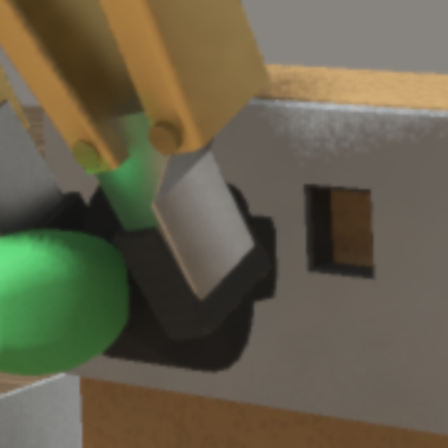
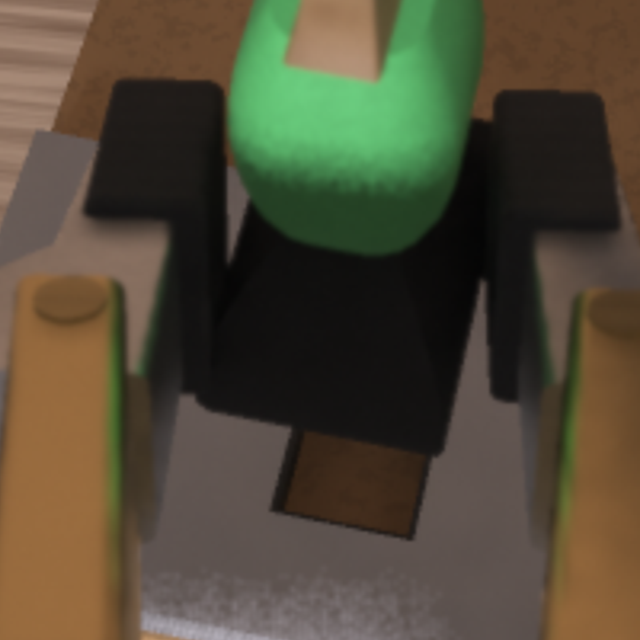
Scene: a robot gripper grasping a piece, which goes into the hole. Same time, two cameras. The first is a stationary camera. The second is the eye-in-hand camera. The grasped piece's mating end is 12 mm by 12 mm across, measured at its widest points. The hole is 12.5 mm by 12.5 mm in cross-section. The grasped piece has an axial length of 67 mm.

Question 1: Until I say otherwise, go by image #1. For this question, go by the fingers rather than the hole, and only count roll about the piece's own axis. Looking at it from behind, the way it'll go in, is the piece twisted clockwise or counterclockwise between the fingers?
clockwise

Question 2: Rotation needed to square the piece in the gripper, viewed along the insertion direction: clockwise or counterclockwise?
Counterclockwise
